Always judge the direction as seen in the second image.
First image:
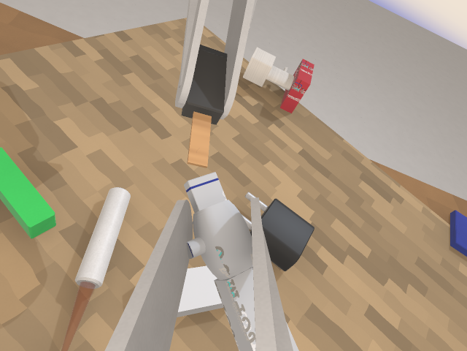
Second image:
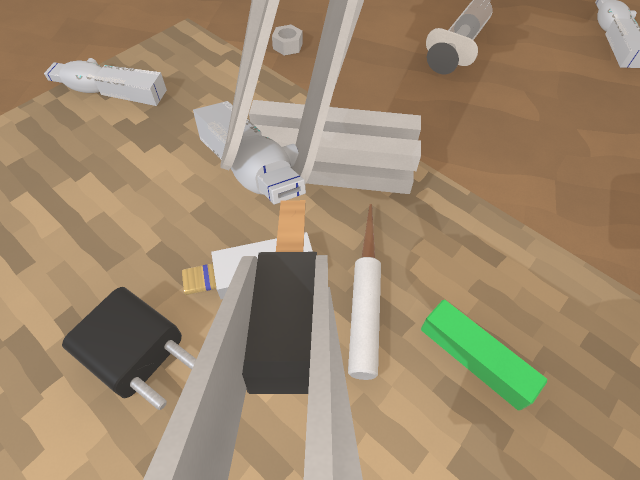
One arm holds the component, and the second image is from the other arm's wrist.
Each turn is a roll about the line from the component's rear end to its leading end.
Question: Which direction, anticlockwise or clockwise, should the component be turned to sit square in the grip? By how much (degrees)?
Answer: Clockwise, 29°

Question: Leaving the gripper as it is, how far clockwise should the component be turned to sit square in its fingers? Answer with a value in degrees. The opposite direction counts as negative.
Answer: 29
